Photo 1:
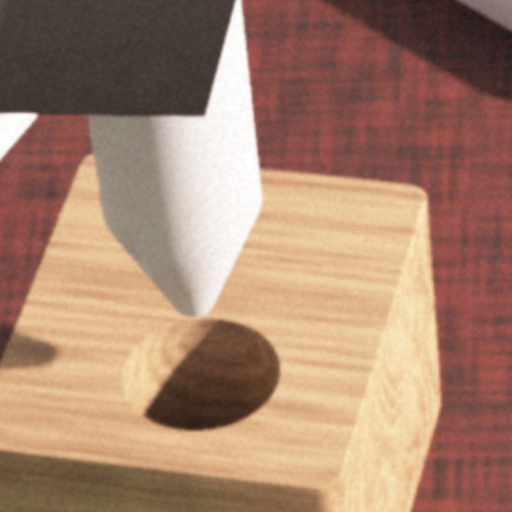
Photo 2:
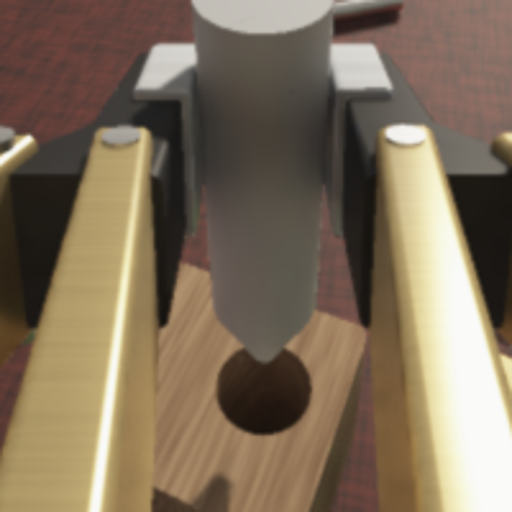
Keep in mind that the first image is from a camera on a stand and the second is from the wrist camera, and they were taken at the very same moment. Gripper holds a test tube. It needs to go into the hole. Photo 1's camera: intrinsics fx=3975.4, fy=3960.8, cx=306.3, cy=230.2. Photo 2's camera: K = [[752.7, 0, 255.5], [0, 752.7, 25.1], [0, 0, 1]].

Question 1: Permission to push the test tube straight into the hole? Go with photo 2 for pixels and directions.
Yes. It's lined up and straight, so push it straight in.
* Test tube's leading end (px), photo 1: (193, 303)
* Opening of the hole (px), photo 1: (201, 373)
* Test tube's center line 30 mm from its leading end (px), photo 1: (172, 136)
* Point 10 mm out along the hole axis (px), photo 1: (195, 321)
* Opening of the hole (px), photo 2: (263, 386)
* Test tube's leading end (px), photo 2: (264, 350)
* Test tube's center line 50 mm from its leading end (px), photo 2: (263, 183)
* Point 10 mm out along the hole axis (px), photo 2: (263, 361)
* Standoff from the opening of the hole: 13.6 mm
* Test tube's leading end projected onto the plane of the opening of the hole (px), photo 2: (264, 386)
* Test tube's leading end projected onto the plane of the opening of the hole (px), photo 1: (203, 375)
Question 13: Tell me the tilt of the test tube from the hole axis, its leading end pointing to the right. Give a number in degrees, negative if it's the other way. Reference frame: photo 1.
0
